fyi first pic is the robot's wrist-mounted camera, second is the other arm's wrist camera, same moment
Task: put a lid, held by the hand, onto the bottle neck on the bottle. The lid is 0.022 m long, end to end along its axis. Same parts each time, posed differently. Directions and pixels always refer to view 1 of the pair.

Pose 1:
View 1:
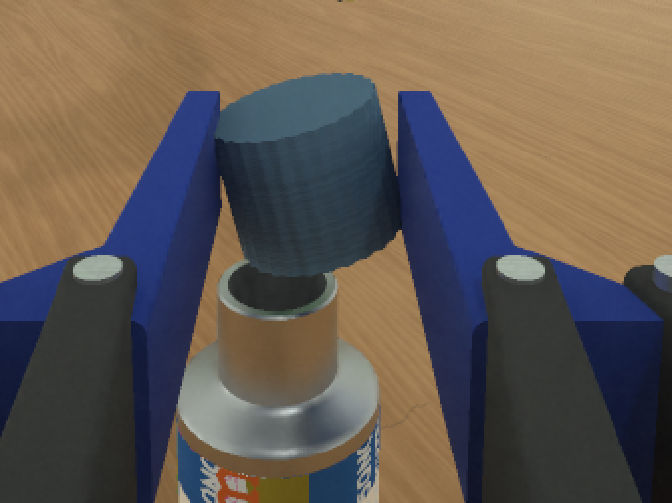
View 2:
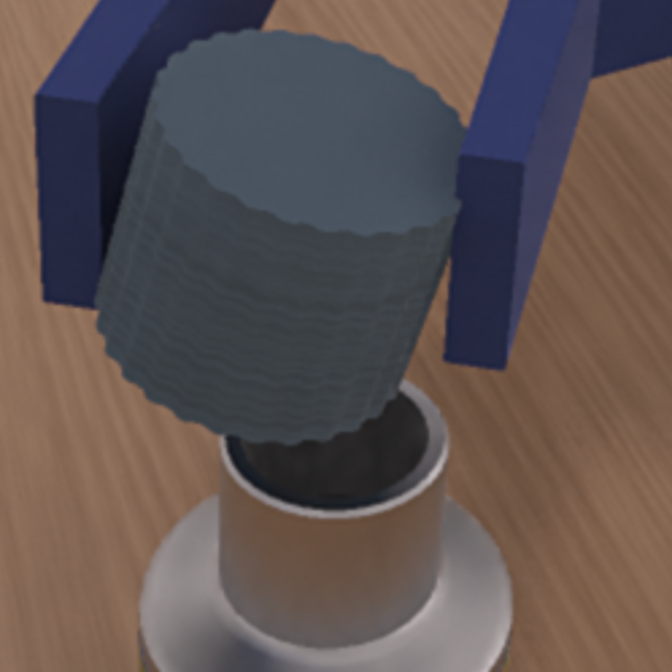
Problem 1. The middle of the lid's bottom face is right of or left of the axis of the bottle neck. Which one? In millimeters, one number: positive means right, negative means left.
7.8
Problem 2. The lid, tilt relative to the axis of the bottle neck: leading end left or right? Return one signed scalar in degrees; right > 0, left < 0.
13.8

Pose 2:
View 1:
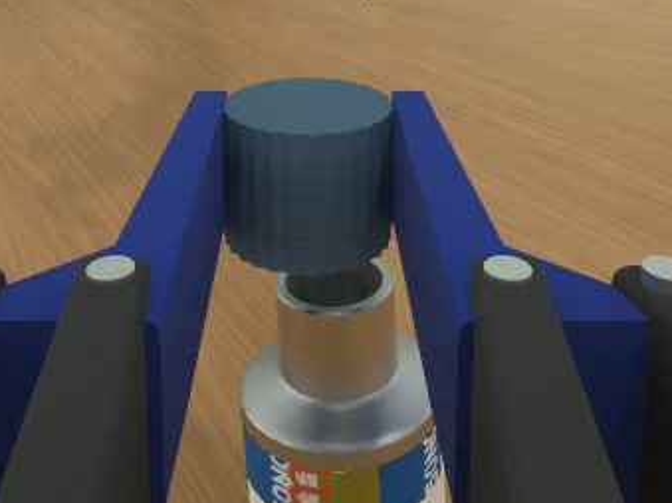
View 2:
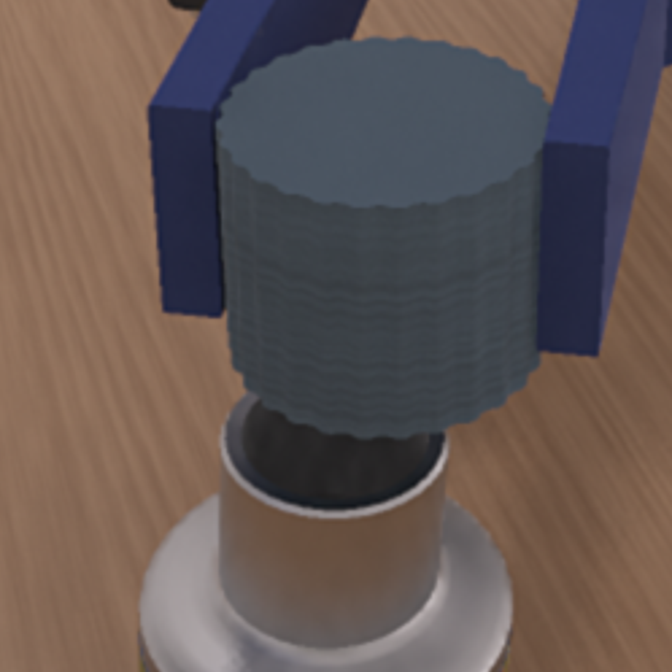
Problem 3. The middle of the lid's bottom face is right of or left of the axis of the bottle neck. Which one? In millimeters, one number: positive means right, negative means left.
-3.9
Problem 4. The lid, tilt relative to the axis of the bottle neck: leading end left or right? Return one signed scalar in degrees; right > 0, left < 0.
-3.2

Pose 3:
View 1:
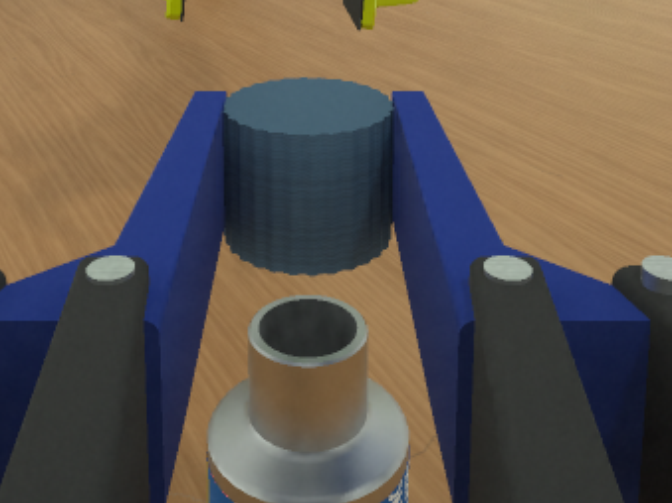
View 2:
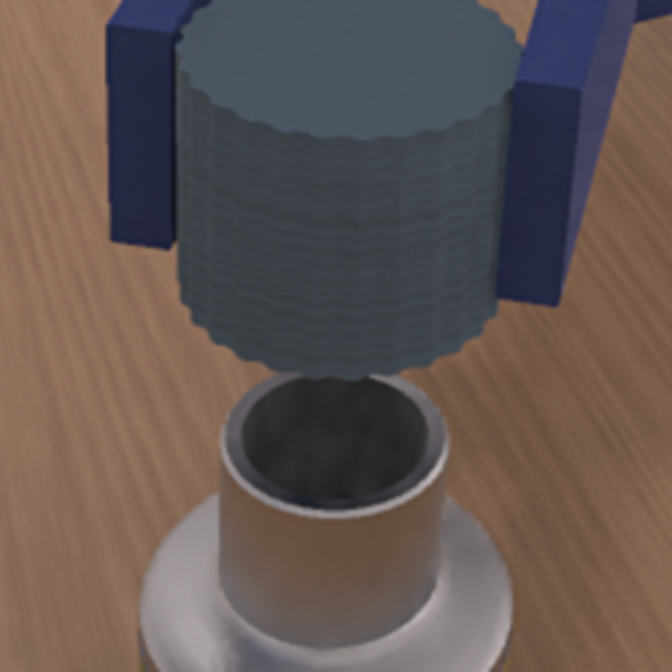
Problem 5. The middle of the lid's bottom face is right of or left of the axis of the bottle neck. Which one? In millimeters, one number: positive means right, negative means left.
0.0
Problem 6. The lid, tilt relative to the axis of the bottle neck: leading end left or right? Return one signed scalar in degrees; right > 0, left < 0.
0.0

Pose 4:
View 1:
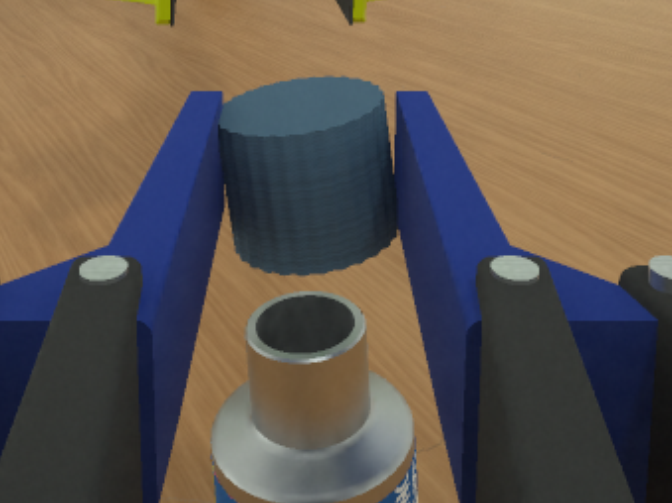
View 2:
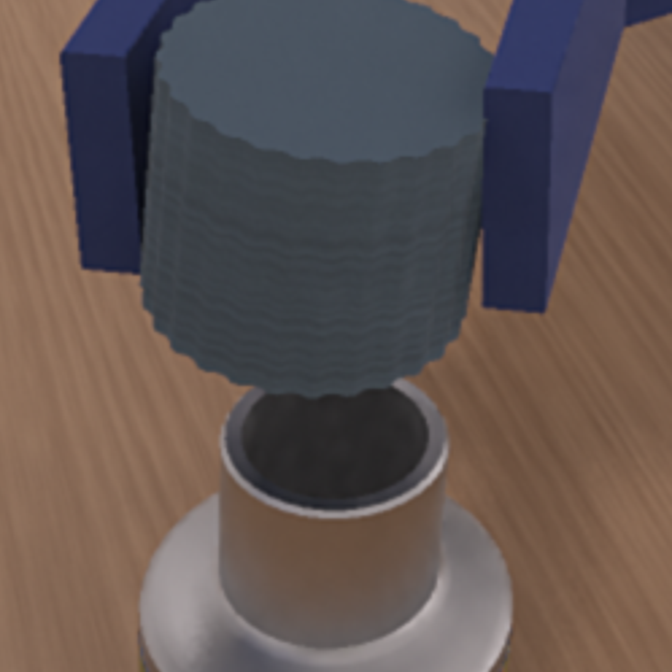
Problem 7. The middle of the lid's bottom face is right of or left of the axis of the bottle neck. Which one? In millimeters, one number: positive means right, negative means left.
3.0
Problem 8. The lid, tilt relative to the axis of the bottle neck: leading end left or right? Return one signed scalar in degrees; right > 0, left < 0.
4.2

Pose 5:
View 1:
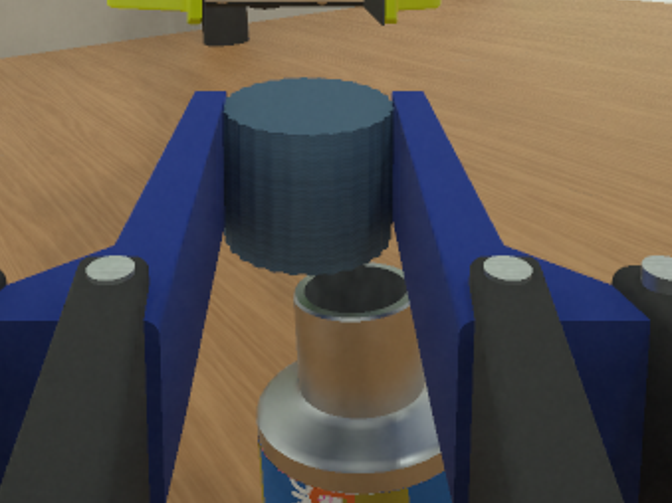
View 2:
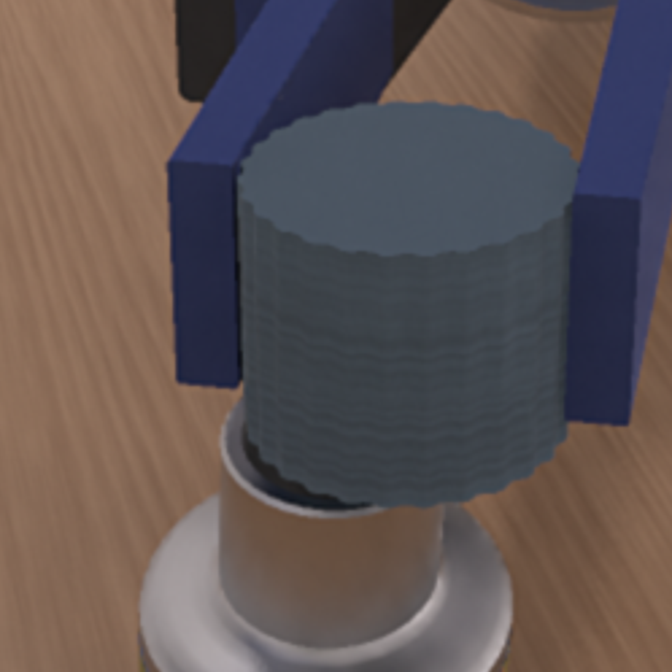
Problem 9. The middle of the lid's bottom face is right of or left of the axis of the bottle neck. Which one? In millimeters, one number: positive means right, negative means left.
-7.2
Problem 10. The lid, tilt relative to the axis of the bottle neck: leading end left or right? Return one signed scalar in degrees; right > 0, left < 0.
-3.8
